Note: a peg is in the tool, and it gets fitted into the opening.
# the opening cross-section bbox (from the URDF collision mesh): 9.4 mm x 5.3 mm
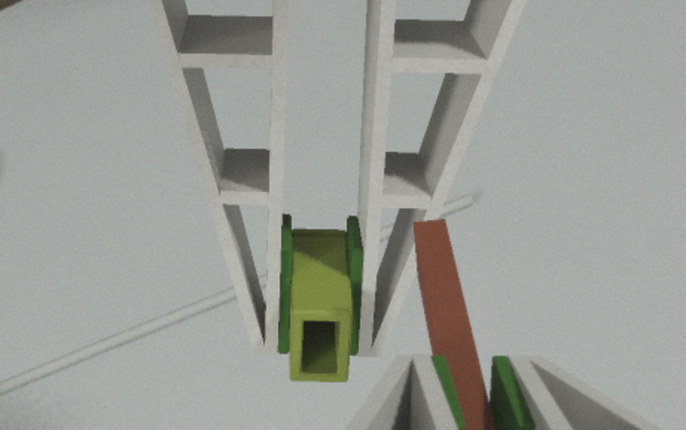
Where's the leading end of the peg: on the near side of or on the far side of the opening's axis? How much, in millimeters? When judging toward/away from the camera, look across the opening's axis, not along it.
19 mm to the near side
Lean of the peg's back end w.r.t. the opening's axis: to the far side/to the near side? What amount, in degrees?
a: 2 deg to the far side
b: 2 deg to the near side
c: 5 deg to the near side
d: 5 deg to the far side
b
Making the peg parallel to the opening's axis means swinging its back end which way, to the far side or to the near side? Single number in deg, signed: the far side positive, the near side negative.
2
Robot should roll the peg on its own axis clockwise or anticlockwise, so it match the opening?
clockwise
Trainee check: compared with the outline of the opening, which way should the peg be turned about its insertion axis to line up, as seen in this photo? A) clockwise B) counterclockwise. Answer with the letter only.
A
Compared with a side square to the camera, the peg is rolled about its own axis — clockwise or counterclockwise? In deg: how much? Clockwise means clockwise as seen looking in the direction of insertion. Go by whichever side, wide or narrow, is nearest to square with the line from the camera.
7 deg clockwise
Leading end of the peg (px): [431, 247]
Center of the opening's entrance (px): [320, 348]
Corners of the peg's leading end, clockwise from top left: [413, 222], [445, 218], [448, 272], [417, 276]
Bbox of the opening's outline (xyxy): [300, 321, 340, 374]
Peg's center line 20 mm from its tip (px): [448, 331]
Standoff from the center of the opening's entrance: 6 mm
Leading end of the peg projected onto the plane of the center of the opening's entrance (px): [426, 224]
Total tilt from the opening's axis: 2 deg
